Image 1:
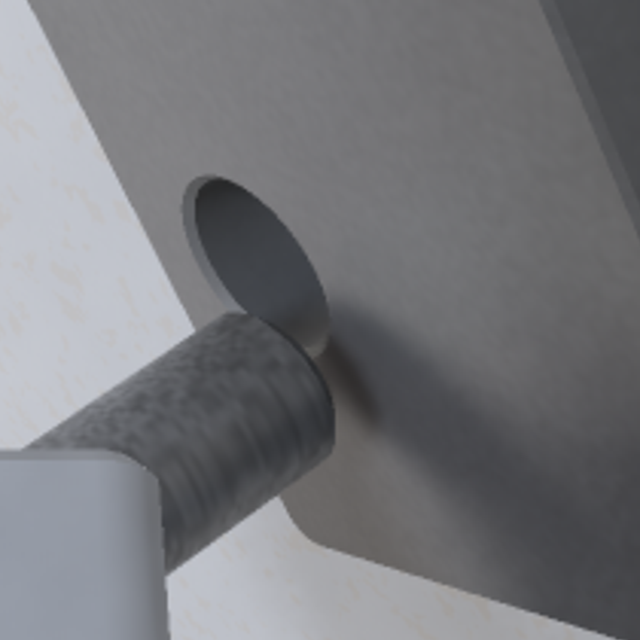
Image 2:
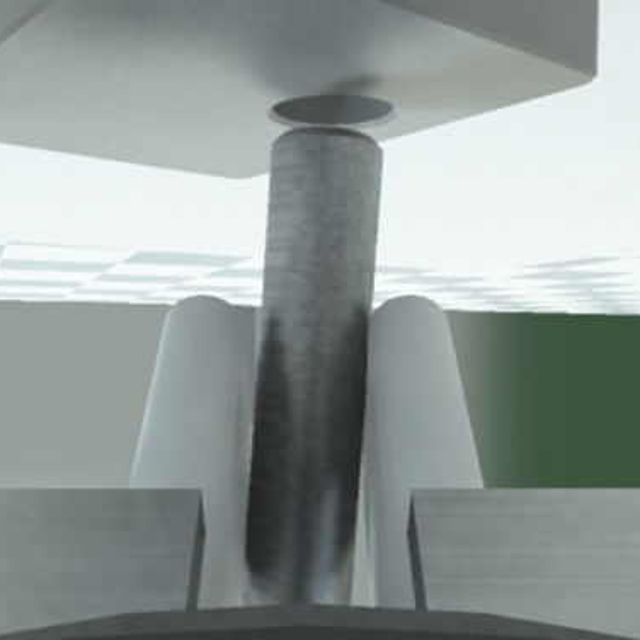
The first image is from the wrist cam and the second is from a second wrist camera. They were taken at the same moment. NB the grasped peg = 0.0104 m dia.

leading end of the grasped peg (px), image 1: [282, 380]
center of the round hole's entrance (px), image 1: [253, 268]
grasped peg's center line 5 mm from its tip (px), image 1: [219, 424]
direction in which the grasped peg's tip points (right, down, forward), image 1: [0.79, -0.50, 0.35]
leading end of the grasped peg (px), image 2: [328, 138]
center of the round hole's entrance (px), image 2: [332, 114]
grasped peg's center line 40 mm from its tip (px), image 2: [298, 568]
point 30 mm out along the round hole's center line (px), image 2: [332, 415]
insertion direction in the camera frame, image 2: [0.00, -1.00, -0.06]
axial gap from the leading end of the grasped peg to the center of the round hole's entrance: 4 mm
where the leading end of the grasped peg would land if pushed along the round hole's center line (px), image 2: [328, 93]
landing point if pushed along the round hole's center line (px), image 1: [333, 343]

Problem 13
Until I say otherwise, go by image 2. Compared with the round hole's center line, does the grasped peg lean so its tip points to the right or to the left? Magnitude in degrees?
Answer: right, 4°

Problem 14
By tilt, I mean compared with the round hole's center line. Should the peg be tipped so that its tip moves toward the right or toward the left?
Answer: Its tip should move toward the left.

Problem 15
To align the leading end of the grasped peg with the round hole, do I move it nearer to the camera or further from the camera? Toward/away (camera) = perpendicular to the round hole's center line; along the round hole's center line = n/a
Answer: further

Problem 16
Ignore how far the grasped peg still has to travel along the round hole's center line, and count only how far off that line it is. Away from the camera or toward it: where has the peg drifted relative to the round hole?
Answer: Toward it

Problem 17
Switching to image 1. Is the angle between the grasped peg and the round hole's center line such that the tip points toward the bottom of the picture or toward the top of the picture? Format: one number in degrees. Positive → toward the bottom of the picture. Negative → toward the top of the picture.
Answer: 1

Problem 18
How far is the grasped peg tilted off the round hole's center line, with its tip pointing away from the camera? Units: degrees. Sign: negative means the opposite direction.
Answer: 4
